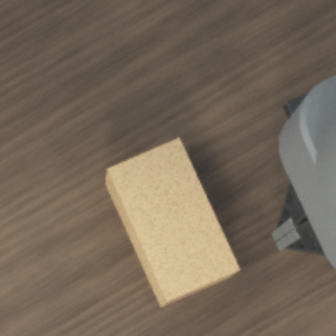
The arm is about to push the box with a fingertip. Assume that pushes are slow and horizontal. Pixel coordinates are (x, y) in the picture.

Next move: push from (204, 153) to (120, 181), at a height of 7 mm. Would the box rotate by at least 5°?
Yes
